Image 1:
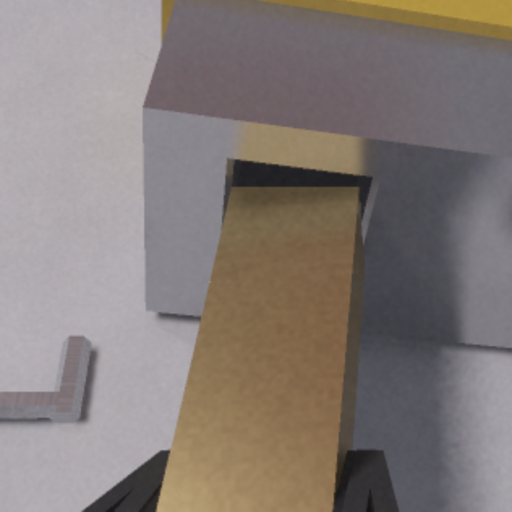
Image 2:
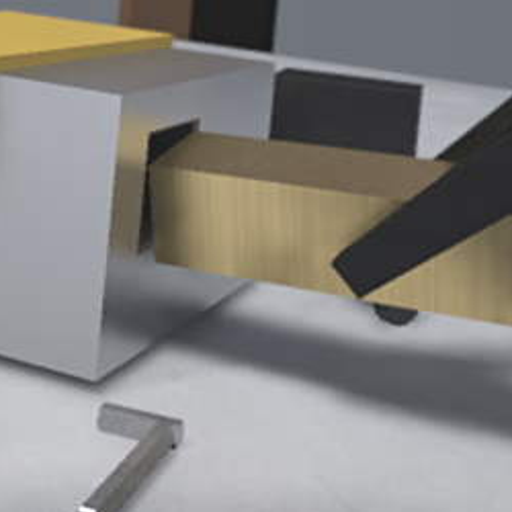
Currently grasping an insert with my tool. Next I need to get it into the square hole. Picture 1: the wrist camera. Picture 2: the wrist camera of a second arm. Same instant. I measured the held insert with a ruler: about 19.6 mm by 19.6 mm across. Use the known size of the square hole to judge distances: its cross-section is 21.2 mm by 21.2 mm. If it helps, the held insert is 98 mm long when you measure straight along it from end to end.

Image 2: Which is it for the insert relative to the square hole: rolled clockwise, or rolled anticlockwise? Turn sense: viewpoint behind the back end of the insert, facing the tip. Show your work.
Across its tip, its midline runs from [172, 147] to [177, 241]
Matched to the square hole, that would run from [177, 144] to [173, 244]
So it's rolled about 12° anticlockwise
Answer: anticlockwise

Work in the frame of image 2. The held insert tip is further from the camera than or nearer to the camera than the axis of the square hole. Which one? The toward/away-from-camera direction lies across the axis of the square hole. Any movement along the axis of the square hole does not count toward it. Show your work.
Image 2: tip at [175, 194], square hole at [169, 183]
Image 1: tip at [301, 230], square hole at [296, 216]
Let g be the gap along the axis, d the offset away from image 2's camera, and s the offset downward in image 2
s ≈ 1.8 mm
In image 2 it looks 1.4 mm out along the axis: 0.91 g + 0.41 d = 1.4
In image 1 it looks 1.0 mm across the axis (right is positive): 0.96 d - 0.28 s = 1.0
Solving: g = 0.8 mm, d = 1.6 mm
Answer: further

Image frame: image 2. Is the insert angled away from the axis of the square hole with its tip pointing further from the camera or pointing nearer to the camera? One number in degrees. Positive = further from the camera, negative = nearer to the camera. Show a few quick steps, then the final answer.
If it were straight, the insert would be seen about 66° from end-on
It's seen about 64° from end-on
Its back end leans 66 - 64 = 2° nearer to the camera, so its tip points further from the camera
Answer: 2
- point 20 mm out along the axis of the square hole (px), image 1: [284, 324]
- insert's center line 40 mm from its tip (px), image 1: [267, 466]
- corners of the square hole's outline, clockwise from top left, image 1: [233, 163], [373, 181], [352, 263], [225, 248]
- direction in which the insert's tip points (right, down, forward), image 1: [0.00, -0.66, 0.75]
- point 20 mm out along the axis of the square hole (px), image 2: [265, 202]
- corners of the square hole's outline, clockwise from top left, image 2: [150, 137], [197, 123], [187, 226], [140, 249]
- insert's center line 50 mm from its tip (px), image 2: [427, 232]
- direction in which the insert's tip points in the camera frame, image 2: [-0.90, -0.05, 0.44]
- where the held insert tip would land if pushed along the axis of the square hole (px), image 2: [171, 193]
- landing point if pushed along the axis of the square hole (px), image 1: [301, 225]
